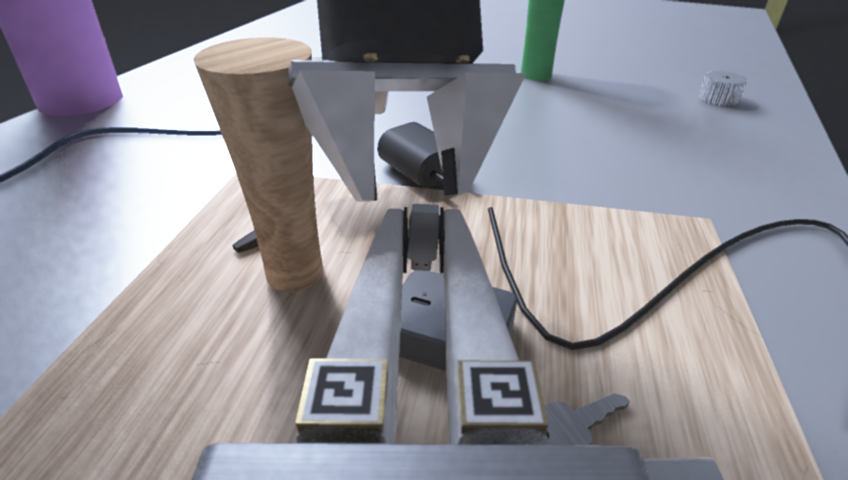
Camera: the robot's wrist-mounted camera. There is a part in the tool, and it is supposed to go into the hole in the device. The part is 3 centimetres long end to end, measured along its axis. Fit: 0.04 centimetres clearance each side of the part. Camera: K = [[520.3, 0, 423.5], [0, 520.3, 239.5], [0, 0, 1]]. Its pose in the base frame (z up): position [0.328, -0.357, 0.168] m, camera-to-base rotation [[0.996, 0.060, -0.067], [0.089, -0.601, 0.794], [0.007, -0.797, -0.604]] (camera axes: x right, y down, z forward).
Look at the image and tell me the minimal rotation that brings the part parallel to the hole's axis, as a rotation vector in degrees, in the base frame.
[-1, -3, 0]
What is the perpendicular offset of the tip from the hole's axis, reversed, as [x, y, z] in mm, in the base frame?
[0.0, -0.1, 0.0]
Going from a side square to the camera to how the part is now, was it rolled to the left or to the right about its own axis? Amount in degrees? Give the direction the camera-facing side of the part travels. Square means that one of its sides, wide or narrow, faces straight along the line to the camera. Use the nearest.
2° right
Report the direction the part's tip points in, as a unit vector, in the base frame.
[-0.06, 0.03, -1.00]
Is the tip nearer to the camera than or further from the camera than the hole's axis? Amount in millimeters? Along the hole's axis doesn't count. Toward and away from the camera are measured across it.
0.1 mm further
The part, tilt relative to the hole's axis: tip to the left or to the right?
left
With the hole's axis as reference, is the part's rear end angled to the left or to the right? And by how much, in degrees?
3° right
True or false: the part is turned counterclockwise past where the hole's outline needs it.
True
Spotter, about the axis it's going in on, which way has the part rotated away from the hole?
Counterclockwise
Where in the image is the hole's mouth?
[420, 301]
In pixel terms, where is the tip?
[420, 268]
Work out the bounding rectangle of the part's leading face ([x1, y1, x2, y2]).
[410, 266, 431, 271]
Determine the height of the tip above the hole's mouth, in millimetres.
17.5
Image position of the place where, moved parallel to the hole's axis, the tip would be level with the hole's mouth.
[420, 300]
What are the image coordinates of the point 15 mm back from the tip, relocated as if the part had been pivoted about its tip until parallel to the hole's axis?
[421, 238]
